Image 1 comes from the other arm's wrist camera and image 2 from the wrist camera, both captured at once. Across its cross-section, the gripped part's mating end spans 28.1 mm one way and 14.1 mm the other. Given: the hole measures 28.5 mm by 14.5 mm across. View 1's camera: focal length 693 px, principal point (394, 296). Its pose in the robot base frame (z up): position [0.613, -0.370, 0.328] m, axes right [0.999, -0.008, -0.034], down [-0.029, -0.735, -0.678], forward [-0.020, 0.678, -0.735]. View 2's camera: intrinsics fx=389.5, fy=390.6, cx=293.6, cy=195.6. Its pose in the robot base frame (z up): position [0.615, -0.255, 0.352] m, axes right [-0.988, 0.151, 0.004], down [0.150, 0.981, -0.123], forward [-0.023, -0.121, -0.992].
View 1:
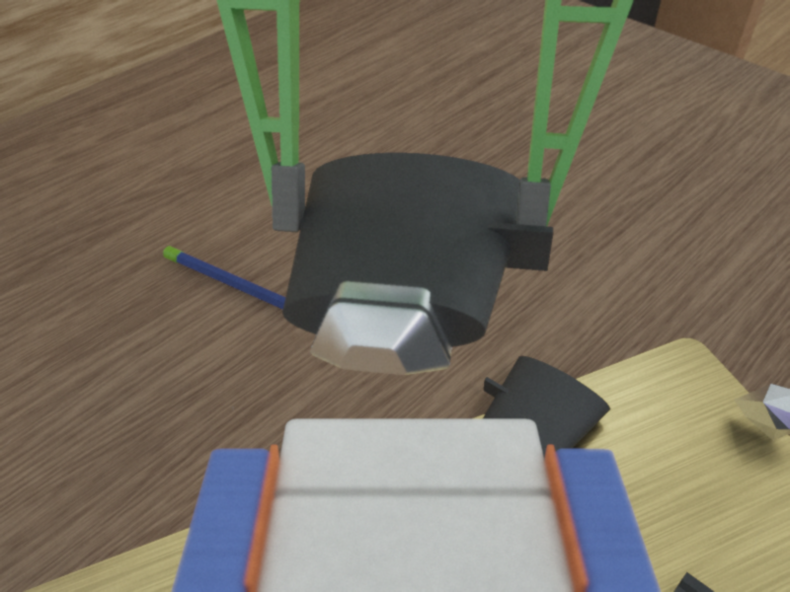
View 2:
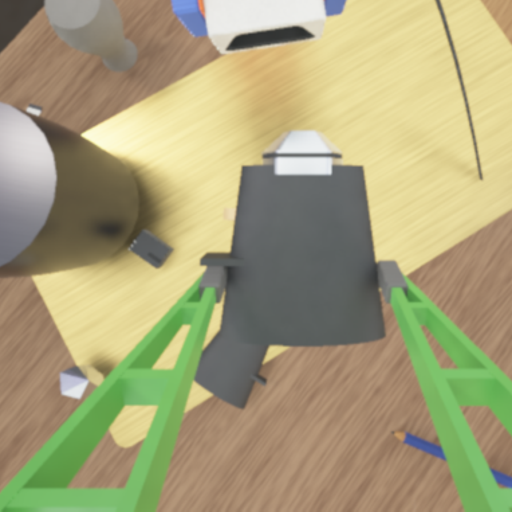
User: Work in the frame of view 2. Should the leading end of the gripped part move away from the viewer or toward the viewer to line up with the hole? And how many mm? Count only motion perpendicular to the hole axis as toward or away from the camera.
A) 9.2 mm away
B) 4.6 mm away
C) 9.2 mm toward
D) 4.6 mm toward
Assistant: D
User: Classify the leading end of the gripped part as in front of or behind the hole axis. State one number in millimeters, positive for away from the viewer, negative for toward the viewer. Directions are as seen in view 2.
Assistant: 4.6
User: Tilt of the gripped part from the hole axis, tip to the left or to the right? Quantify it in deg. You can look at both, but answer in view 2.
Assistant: right, 8 deg
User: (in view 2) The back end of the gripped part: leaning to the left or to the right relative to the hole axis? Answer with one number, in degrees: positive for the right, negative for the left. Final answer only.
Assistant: -8
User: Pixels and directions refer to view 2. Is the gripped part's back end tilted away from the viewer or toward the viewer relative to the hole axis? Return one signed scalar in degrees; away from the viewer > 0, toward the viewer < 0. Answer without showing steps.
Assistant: -2
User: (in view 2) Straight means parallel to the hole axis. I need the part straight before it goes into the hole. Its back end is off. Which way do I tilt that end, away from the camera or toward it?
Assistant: Away from the camera.
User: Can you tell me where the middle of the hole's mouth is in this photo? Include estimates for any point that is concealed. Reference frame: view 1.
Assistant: (410, 468)
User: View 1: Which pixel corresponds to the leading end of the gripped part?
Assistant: (372, 359)
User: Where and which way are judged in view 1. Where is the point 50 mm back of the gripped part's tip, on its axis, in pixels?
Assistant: (408, 223)
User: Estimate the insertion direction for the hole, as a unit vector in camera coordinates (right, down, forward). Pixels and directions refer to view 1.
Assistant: [0.00, 0.57, -0.82]
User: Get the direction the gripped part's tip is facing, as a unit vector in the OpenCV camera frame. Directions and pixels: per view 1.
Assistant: [-0.15, 0.59, -0.79]
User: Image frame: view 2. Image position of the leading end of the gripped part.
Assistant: (302, 131)
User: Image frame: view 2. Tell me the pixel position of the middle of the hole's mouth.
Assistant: (269, 37)
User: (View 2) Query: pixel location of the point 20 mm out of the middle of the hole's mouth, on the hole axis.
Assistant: (278, 101)
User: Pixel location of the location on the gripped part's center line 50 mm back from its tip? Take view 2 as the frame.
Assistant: (302, 278)
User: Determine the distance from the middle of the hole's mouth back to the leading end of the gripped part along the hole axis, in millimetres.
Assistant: 30.2 mm
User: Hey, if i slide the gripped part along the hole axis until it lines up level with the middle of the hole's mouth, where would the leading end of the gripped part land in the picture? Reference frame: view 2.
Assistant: (289, 39)
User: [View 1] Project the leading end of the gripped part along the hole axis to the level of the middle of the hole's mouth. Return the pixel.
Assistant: (367, 488)
